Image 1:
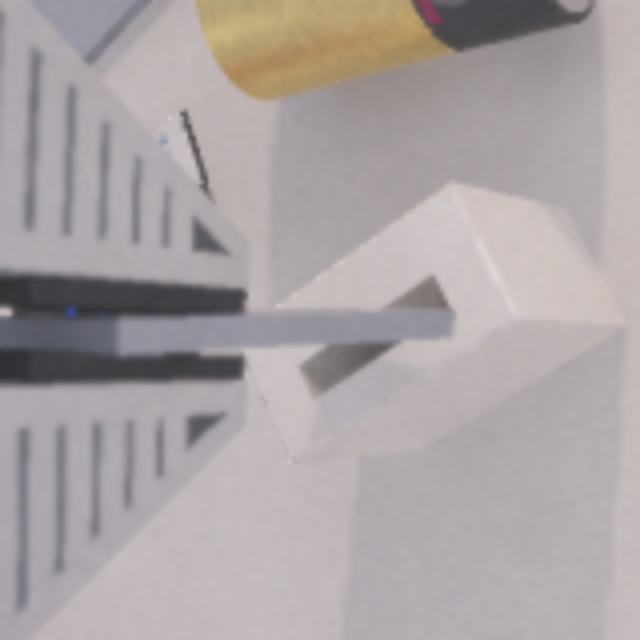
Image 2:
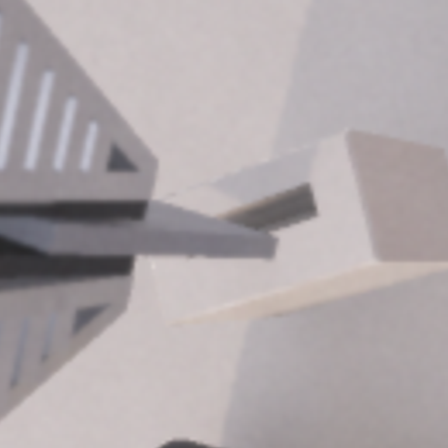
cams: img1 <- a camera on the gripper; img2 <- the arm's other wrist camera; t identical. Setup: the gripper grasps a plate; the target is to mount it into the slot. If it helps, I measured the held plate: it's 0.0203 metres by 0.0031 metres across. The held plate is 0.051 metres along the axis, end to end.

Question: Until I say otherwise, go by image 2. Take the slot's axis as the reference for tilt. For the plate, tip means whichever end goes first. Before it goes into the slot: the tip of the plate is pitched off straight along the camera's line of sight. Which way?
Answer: Away from the lens

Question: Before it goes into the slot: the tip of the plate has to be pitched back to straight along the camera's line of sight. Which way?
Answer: Toward the lens

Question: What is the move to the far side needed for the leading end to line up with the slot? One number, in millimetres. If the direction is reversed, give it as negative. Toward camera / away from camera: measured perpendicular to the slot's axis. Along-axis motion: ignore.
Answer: -4

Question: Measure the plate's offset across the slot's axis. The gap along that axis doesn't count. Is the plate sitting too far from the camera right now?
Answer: Yes

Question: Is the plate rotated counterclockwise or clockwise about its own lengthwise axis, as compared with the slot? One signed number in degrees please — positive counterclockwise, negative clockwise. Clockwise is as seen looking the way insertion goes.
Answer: -31

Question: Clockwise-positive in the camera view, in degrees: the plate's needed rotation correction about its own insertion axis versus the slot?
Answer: -31°

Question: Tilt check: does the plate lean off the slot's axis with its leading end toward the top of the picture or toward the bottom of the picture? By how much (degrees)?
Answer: Down, 1 deg

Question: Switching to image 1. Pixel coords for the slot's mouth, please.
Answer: (371, 338)

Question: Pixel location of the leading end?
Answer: (383, 322)

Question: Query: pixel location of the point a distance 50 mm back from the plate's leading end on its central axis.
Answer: (47, 334)

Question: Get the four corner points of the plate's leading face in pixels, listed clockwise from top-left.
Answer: (316, 308), (456, 310), (455, 338), (316, 333)

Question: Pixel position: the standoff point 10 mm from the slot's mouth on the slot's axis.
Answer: (324, 337)

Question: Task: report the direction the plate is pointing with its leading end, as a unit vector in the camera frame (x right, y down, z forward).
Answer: [0.68, -0.07, 0.73]

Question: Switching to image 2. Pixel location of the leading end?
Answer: (214, 228)

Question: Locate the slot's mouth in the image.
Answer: (247, 222)

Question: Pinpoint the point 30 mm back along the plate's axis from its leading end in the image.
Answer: (90, 219)

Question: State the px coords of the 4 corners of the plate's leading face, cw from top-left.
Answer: (156, 199), (280, 237), (274, 259), (151, 220)

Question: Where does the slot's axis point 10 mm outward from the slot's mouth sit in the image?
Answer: (206, 220)

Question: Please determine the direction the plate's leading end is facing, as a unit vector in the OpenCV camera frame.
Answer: [0.53, -0.01, 0.84]

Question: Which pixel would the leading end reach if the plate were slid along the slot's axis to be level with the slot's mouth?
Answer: (225, 229)

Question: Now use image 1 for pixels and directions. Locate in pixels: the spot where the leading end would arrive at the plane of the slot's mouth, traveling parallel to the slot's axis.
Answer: (395, 323)

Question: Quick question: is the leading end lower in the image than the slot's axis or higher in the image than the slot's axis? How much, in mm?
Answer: Higher, 2 mm

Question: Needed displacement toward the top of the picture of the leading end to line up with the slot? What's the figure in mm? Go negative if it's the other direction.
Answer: -2

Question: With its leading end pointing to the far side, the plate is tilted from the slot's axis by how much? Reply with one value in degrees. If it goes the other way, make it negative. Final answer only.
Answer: -5
